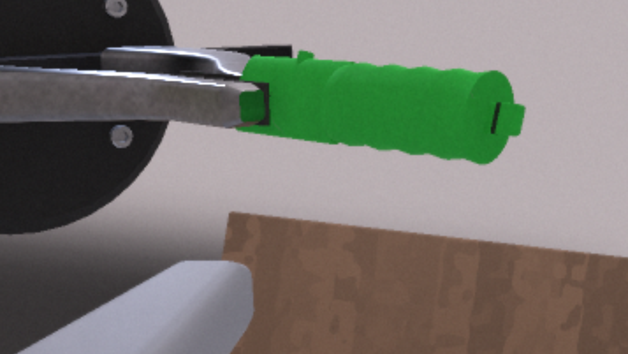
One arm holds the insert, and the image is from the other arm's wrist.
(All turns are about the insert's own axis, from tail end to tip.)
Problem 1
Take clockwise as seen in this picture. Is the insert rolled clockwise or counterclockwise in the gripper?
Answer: clockwise
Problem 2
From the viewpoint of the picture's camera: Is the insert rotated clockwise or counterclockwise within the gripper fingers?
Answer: clockwise
